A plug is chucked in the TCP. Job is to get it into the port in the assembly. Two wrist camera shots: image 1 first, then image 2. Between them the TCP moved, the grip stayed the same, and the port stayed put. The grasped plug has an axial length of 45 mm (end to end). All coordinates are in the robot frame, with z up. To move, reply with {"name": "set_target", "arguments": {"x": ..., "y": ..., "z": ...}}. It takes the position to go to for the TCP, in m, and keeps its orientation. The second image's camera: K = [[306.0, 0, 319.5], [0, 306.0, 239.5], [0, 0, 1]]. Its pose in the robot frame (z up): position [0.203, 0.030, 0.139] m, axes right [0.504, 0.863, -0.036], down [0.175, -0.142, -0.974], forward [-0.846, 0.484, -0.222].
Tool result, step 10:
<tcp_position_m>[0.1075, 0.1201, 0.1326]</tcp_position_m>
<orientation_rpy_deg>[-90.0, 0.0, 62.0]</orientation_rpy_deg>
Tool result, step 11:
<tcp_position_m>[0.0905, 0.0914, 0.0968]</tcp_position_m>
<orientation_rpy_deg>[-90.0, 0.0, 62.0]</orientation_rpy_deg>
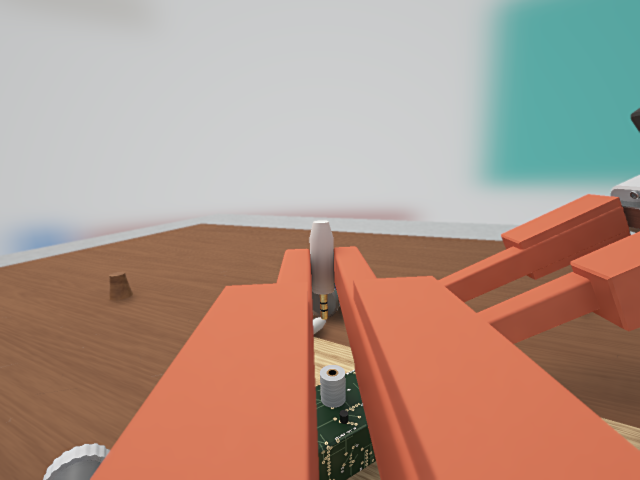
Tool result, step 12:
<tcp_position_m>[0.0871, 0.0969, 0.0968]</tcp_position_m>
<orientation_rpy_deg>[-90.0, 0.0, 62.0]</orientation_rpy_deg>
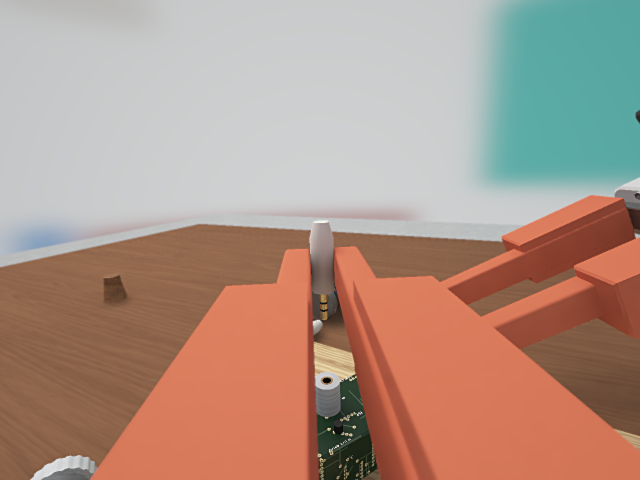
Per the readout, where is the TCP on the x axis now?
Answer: 0.0871 m
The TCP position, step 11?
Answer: [0.0905, 0.0914, 0.0968]
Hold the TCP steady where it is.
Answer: {"name": "set_target", "arguments": {"x": 0.0871, "y": 0.0969, "z": 0.0968}}
